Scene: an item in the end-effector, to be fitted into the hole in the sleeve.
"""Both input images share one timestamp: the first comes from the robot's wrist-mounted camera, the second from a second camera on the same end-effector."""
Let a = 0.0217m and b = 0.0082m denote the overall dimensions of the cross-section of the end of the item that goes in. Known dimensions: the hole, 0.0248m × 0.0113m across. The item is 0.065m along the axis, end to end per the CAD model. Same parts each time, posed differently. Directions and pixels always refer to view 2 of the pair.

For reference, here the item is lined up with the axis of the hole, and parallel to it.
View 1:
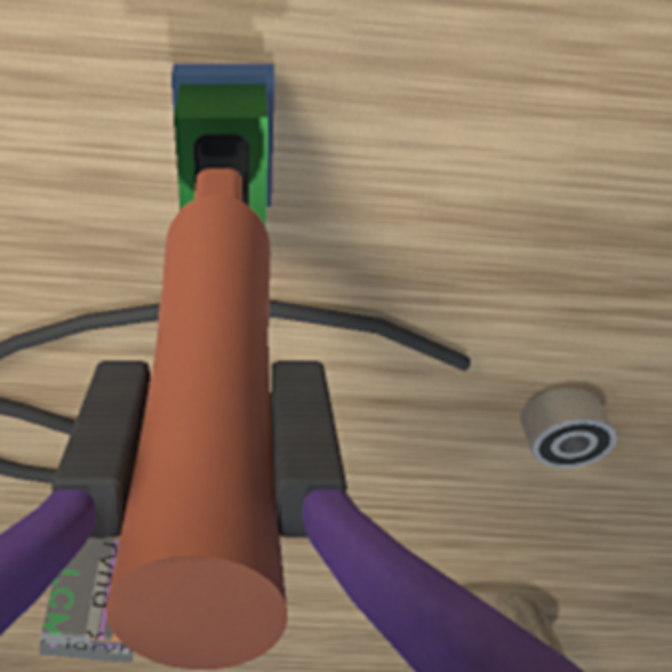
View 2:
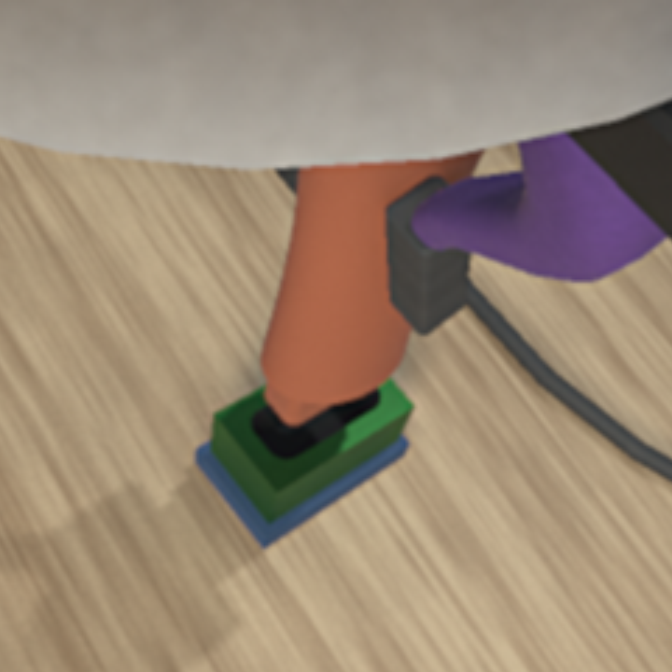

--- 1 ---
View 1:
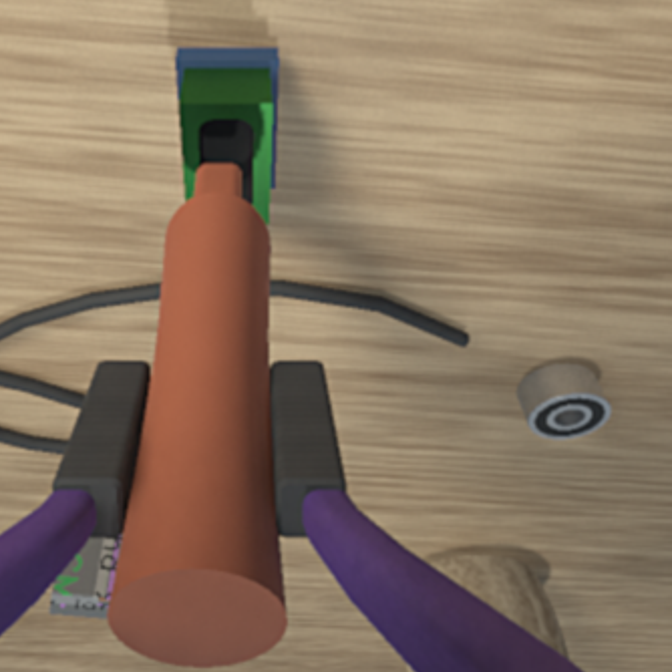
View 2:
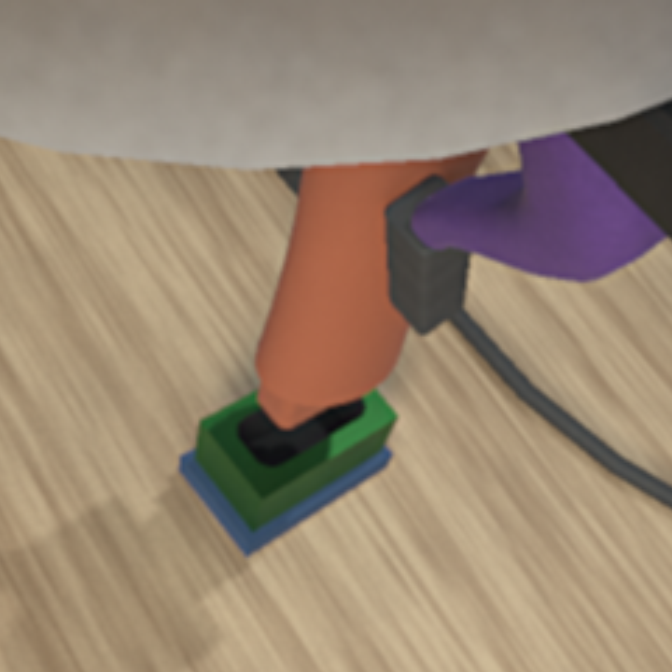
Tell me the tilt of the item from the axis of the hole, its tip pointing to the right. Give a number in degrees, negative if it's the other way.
0.0
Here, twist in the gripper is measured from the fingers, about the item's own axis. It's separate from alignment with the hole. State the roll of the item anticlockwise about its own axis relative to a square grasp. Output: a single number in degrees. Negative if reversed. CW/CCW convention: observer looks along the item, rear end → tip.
0.0
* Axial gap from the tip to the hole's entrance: 0.0115 m
